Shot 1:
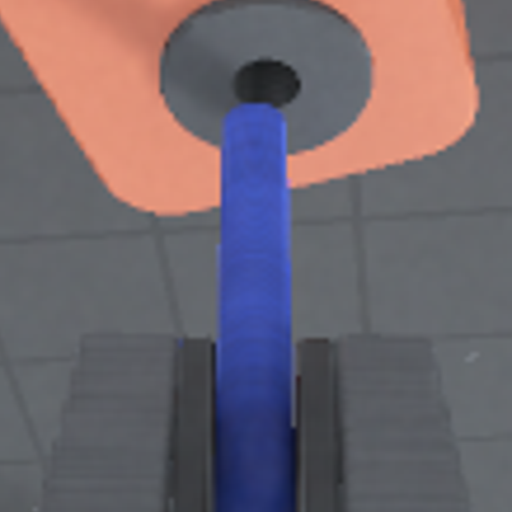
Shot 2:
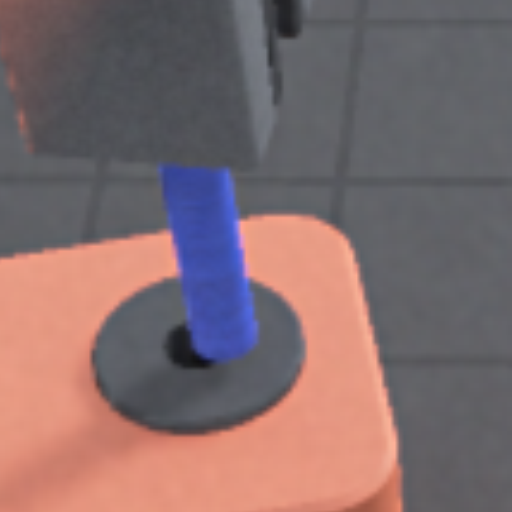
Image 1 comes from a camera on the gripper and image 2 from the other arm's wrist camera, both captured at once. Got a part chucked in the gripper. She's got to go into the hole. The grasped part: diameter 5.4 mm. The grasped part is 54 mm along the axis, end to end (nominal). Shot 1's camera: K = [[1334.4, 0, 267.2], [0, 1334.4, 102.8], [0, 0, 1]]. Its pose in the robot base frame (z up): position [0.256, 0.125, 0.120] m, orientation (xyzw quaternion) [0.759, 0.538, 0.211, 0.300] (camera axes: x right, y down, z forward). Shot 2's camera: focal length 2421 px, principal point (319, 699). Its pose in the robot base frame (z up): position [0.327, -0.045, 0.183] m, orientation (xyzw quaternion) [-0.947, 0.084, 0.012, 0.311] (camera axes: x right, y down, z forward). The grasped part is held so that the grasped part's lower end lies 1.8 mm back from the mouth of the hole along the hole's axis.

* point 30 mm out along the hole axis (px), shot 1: (264, 383)
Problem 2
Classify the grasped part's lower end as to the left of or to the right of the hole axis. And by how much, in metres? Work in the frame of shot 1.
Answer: left, 0.0010 m
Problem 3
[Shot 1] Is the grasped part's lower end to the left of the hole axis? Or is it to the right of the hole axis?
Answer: left
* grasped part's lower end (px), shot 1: (254, 124)
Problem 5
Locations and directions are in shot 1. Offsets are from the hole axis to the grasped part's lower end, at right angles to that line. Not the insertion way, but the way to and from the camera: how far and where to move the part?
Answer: 2.8 mm closer to the camera
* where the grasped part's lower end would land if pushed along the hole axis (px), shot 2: (227, 355)
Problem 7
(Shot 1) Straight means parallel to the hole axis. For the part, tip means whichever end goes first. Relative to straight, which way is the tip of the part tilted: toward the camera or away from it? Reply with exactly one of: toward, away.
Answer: away
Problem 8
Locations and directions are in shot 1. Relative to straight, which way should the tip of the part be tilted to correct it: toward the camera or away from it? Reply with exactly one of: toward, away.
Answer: toward
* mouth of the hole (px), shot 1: (266, 85)
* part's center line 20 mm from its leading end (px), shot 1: (254, 308)
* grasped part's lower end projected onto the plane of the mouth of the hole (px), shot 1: (254, 109)
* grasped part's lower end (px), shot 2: (225, 340)
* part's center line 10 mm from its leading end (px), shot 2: (208, 250)
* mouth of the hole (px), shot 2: (197, 344)
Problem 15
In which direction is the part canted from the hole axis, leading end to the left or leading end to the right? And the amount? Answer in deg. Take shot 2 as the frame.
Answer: right, 1°
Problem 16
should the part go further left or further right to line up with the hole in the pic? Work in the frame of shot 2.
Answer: further left
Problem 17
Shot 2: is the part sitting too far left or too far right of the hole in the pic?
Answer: too far right
